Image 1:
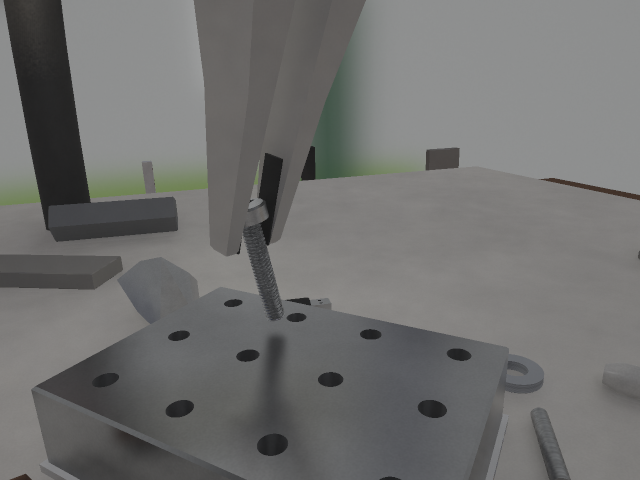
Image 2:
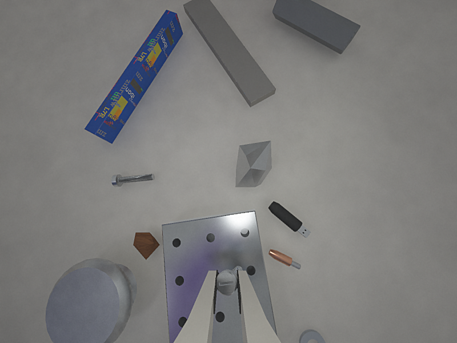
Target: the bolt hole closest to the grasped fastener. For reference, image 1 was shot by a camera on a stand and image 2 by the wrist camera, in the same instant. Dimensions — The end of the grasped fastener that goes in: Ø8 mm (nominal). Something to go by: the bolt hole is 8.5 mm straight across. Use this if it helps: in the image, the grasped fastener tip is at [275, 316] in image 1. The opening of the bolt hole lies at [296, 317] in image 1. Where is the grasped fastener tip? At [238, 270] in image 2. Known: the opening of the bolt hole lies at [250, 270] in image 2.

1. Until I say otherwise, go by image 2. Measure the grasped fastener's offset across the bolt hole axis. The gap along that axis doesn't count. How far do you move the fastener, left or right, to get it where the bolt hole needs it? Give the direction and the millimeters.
11.5 mm right
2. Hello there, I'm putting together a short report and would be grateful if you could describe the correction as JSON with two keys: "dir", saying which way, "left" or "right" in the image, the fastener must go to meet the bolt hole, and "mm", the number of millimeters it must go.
{"dir": "right", "mm": 11.5}
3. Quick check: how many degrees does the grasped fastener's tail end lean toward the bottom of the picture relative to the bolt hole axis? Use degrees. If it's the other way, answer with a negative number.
-5
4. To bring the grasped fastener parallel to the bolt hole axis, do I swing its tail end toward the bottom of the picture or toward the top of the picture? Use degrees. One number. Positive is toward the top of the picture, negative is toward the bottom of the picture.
-5
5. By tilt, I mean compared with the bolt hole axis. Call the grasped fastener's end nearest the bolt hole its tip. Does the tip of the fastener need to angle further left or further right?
Further left
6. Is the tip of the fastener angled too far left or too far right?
Too far right
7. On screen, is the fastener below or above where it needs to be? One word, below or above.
above
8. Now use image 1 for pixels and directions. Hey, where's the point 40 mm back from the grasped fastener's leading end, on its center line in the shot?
[250, 225]
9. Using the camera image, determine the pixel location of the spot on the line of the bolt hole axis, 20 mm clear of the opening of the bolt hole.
[294, 273]
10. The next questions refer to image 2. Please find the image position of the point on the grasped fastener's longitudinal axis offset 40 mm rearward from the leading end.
[228, 280]
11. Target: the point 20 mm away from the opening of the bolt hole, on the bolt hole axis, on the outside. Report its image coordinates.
[252, 277]
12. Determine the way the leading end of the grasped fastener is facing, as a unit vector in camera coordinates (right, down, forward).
[0.23, 0.30, 0.92]
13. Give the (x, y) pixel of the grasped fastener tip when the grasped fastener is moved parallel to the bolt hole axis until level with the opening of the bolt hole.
[238, 268]
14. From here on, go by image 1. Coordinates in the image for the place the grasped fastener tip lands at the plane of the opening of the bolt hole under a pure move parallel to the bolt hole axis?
[276, 327]
